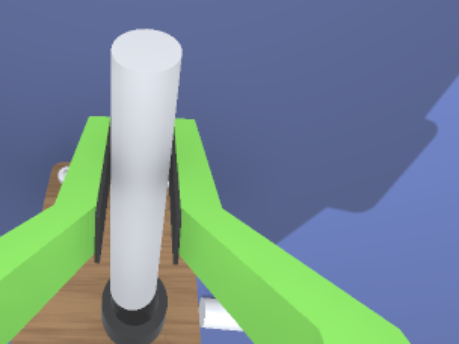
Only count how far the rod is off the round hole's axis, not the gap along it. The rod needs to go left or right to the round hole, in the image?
Right

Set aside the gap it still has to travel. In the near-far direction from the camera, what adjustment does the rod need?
Move it nearer the camera.
